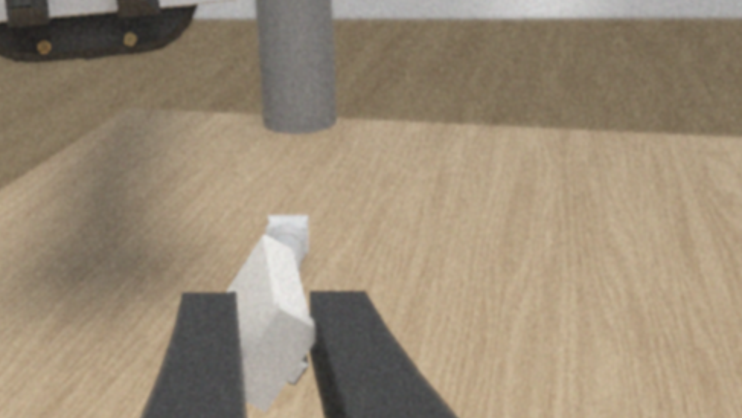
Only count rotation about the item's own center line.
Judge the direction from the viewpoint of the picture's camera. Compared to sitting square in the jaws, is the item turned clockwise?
yes
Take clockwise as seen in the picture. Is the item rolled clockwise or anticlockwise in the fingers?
clockwise
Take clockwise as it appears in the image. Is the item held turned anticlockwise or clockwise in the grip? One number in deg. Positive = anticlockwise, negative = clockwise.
-32
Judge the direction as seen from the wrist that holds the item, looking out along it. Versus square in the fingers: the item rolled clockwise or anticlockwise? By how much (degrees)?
32 degrees clockwise
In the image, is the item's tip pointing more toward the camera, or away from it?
away
